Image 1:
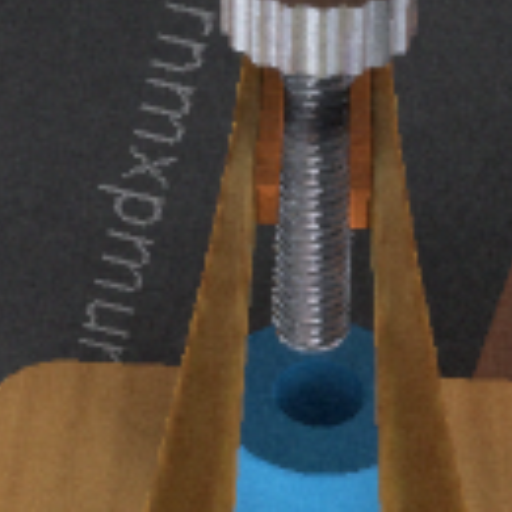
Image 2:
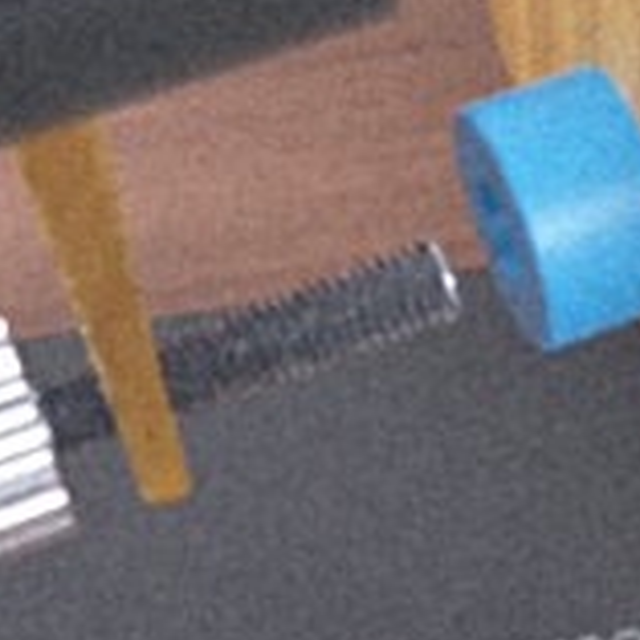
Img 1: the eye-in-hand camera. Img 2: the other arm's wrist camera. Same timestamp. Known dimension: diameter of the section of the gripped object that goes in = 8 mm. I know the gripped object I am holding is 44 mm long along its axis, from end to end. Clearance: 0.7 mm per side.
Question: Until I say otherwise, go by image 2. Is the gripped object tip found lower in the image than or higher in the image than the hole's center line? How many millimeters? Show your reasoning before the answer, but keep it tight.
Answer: Leading end at (444, 278), hole at (499, 230)
Gap along the axis ≈ 5.8 mm
Pushed straight in, it lands at (504, 256)
Its miss has a component of 26.1 px toward the bottom of the picture
Scale that way ≈ 11.37 px/mm
Offset = 26.1 / 11.37 = 2.3 mm
Answer: lower, 2.3 mm
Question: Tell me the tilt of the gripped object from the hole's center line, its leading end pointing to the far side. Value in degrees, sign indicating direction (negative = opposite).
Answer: 0
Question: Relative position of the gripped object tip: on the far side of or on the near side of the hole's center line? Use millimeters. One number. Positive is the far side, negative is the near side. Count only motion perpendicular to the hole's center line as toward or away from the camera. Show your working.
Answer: Image 2: leading end at (444, 278), hole at (499, 230)
Image 1: leading end at (311, 328), hole at (319, 392)
Let g be the gap along the axis, d the offset away from image 2's camera, and s the offset downward in image 2
s ≈ 2.3 mm
In image 2 it looks 6.0 mm out along the axis: 0.98 g + 0.19 d = 6.0
In image 1 it looks -1.0 mm across the axis (right is positive): 0.54 d - 0.84 s = -1.0
Solving: g = 5.8 mm, d = 1.7 mm
Answer: 1.7
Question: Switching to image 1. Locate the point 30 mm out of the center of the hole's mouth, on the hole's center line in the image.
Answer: (325, 146)
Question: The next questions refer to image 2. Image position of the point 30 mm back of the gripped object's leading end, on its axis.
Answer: (115, 398)
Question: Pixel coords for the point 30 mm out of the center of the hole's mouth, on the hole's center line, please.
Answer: (172, 348)
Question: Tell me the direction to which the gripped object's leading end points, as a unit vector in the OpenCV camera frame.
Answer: [0.92, -0.33, 0.23]
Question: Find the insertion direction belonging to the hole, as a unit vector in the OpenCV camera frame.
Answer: [0.92, -0.33, 0.23]
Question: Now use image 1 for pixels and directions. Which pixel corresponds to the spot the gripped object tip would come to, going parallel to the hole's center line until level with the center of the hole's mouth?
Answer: (310, 373)
